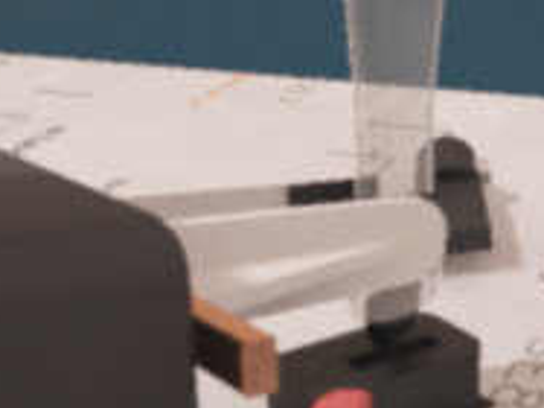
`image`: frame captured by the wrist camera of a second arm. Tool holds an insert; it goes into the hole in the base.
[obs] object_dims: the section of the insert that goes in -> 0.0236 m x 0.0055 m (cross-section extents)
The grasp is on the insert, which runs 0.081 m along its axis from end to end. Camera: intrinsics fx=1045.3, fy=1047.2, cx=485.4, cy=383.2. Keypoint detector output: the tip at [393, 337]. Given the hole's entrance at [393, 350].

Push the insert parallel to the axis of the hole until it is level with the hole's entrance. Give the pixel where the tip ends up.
[393, 347]

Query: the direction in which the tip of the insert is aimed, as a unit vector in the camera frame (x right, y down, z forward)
[-0.04, 0.93, 0.37]

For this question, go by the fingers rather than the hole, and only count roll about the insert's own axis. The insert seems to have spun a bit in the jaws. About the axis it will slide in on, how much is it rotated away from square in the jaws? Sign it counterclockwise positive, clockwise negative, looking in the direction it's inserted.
31.9°

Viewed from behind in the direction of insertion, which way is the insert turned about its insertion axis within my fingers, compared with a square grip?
Anticlockwise

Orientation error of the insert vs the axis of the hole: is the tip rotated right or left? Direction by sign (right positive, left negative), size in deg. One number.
-0.5

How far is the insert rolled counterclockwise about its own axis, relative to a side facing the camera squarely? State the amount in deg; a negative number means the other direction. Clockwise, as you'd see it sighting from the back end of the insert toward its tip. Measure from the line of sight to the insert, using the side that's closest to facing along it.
-21.3

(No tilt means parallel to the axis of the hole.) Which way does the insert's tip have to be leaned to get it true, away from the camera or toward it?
Away

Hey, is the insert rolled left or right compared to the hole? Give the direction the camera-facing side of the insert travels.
Right

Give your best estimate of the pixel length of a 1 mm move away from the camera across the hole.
1.8
